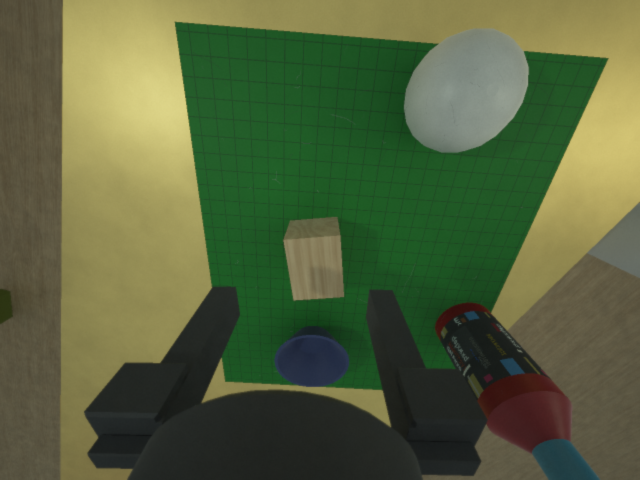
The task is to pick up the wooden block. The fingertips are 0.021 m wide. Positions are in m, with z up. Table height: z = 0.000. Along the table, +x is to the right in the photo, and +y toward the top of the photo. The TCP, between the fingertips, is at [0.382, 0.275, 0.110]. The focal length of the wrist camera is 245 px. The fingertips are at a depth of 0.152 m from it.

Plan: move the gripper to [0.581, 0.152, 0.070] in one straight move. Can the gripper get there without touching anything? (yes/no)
no

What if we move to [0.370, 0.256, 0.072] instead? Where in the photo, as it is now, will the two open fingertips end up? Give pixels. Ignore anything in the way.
[240, 288] and [341, 290]

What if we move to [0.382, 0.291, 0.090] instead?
[244, 262] and [364, 264]

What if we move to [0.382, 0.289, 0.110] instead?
[235, 281] and [369, 284]

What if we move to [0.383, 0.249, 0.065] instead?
[260, 290] and [356, 292]

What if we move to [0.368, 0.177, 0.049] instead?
[256, 340] and [335, 341]

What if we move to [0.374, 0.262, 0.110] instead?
[227, 317] and [352, 320]

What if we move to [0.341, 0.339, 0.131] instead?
[107, 211] and [290, 215]

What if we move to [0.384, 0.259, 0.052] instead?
[264, 271] and [357, 273]
